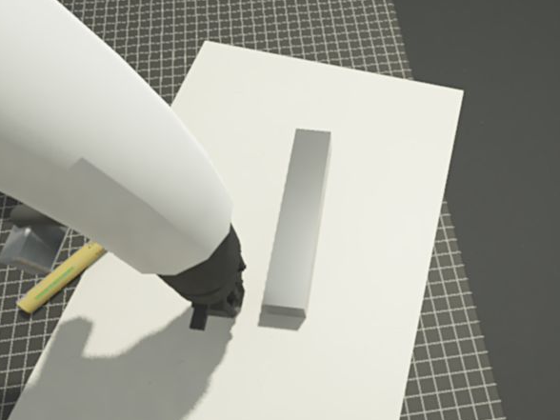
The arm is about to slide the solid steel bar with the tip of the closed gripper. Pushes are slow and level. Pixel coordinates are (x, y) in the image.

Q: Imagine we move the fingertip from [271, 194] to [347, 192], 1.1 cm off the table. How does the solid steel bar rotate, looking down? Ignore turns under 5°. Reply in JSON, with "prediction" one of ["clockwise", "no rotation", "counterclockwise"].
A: {"prediction": "clockwise"}
